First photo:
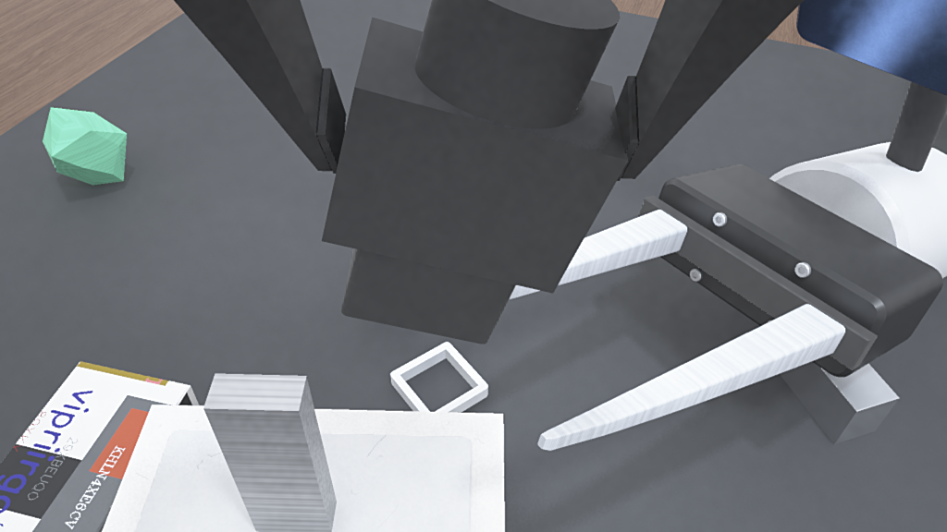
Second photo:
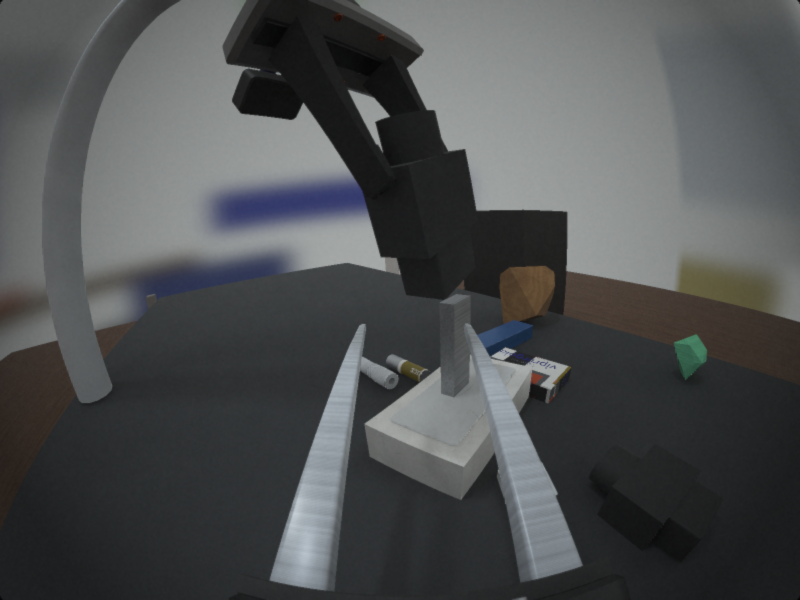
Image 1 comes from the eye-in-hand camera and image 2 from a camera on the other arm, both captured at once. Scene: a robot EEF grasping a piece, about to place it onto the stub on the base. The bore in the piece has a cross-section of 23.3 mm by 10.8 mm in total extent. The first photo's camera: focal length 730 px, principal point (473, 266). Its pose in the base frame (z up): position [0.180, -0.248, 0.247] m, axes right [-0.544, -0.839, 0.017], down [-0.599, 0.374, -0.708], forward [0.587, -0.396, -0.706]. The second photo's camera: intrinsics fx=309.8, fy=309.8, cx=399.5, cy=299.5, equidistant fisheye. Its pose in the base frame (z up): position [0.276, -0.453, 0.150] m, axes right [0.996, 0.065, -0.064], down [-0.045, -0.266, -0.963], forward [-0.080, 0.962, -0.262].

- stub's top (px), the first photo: (256, 391)
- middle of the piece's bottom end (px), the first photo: (418, 295)
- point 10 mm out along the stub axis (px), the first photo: (247, 367)
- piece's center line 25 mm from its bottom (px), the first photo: (446, 221)
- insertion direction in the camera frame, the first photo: [-0.02, 0.71, 0.71]
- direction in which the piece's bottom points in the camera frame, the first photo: [-0.29, 0.67, 0.68]
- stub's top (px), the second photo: (455, 299)
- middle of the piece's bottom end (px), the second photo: (442, 280)
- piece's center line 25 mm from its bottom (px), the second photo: (432, 232)
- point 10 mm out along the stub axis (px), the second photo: (455, 283)
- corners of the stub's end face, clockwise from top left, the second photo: (439, 302), (456, 294), (470, 295), (454, 304)
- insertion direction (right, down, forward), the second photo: [0.06, 0.96, 0.26]
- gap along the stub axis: 21 mm
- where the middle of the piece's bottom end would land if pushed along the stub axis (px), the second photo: (443, 320)
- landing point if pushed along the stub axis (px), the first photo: (421, 350)
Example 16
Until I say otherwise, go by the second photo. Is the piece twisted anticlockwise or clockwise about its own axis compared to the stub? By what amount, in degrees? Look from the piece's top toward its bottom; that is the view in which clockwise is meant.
0.0°
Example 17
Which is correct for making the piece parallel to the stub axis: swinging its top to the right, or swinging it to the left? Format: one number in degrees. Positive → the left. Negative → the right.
-7.8
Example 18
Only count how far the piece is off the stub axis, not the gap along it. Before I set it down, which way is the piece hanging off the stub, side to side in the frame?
Left
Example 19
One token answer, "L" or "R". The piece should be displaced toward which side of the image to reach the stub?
R
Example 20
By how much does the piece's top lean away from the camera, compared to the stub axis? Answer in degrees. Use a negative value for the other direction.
-13.9
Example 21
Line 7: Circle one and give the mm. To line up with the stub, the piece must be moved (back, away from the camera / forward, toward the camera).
Back, away from the camera, 42 mm
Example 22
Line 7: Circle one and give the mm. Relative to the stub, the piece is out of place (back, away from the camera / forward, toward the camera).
Forward, toward the camera, 42 mm
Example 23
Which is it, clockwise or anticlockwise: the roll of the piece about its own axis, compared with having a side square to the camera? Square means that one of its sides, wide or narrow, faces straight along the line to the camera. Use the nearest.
clockwise
